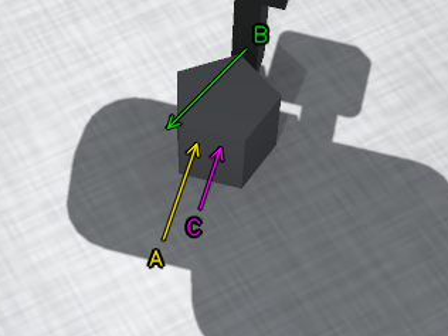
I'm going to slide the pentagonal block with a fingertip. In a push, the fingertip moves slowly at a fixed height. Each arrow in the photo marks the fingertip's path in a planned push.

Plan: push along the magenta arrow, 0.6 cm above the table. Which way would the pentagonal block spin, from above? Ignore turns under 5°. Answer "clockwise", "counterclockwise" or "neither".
neither
